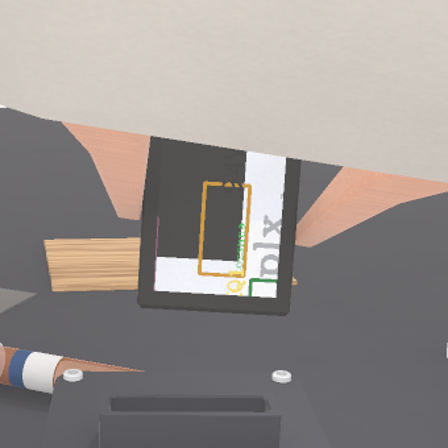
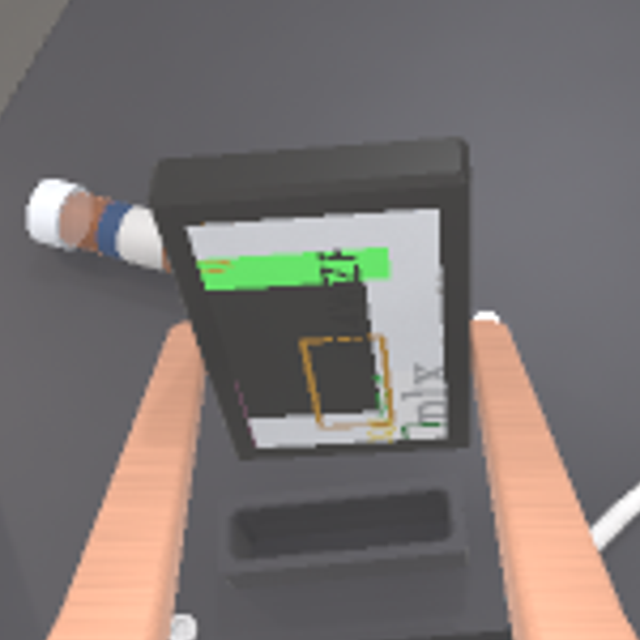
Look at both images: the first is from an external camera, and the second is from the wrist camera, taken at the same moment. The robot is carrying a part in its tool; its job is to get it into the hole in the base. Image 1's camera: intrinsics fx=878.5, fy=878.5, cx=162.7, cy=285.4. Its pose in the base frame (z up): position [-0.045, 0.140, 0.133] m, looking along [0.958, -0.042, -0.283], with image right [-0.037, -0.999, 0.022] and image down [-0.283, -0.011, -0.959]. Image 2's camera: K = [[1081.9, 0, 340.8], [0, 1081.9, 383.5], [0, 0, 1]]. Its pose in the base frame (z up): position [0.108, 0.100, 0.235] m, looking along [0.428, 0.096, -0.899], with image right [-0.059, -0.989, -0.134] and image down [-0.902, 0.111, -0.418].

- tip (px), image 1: (212, 310)
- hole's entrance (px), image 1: (189, 403)
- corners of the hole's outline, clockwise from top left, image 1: (110, 395), (264, 396), (270, 411), (110, 410)
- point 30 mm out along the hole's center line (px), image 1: (192, 296)
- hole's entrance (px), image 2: (339, 524)
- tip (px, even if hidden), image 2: (353, 437)
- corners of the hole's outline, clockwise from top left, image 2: (231, 510), (446, 488), (452, 537), (232, 559)
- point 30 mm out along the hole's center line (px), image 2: (315, 469)
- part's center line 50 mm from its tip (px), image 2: (320, 244)
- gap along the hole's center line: 24 mm
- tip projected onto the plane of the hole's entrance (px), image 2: (368, 482)
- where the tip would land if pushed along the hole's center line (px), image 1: (209, 391)
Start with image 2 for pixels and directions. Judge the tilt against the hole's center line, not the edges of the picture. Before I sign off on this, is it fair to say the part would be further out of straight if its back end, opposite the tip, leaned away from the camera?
Yes
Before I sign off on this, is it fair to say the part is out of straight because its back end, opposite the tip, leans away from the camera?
Yes
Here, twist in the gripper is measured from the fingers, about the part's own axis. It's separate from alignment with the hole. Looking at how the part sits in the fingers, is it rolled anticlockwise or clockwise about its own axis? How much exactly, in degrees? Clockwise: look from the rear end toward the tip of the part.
0 degrees
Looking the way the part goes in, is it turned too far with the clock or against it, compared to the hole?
With it
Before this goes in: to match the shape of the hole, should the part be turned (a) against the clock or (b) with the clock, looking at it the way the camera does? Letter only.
a
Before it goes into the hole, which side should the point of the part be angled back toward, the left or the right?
It should be angled back toward the right.
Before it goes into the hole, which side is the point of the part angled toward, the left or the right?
It's angled toward the left.
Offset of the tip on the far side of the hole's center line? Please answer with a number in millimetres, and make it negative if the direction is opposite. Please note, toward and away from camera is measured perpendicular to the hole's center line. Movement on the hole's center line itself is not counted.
+6
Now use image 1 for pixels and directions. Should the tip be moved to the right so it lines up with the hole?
no
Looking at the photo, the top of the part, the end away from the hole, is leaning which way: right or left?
right
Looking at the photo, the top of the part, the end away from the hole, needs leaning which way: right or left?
left
